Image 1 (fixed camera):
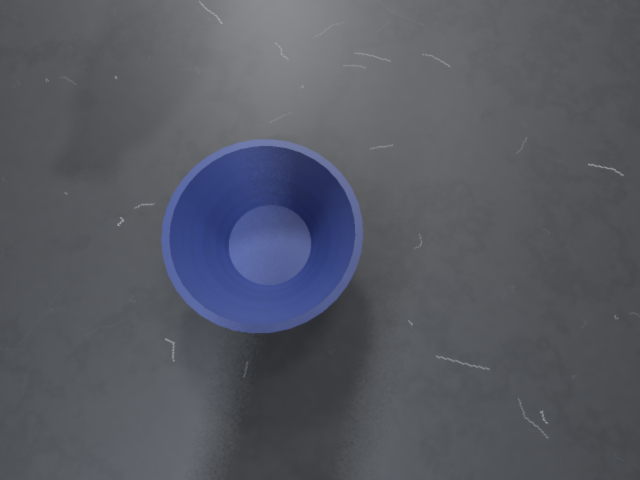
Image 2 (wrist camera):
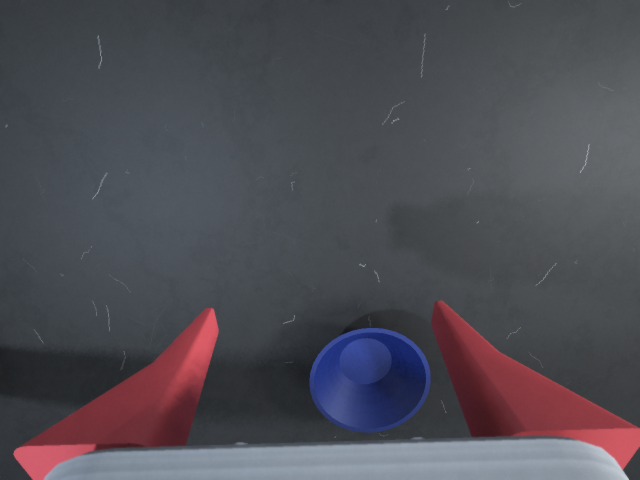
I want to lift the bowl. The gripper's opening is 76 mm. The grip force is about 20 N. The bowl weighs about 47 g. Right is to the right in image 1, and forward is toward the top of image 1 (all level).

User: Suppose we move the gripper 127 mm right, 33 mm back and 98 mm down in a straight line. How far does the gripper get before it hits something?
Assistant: All the way
